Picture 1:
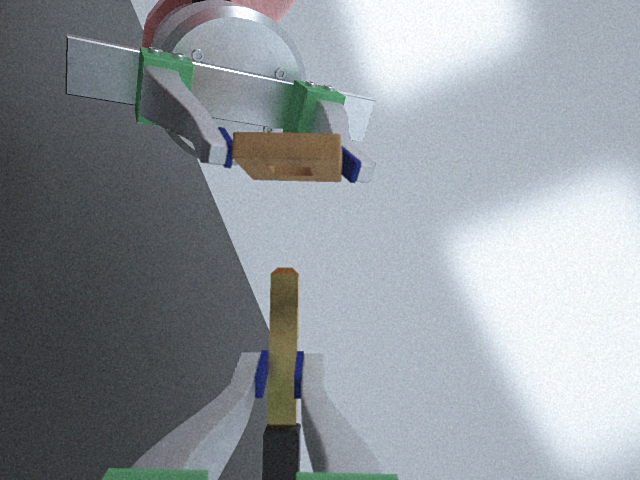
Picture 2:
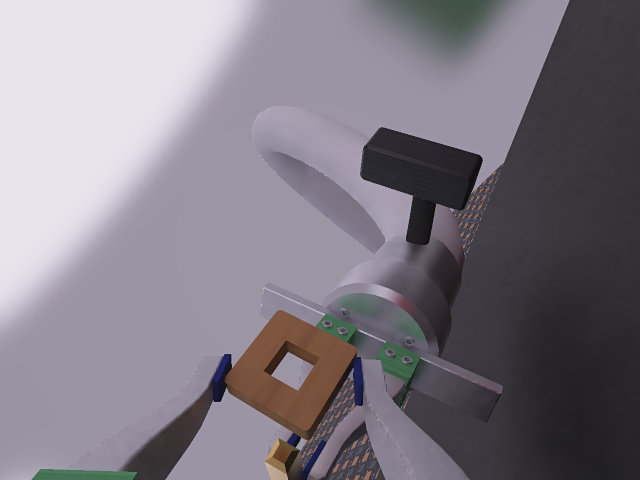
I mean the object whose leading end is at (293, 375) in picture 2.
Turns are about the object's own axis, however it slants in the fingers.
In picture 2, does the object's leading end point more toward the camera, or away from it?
away
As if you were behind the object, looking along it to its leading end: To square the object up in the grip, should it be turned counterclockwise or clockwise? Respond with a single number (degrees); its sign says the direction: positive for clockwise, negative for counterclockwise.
-29
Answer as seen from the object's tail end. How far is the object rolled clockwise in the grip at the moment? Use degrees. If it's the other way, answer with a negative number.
+29
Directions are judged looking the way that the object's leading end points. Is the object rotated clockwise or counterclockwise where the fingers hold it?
clockwise
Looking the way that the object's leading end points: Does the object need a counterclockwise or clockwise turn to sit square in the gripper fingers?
counterclockwise
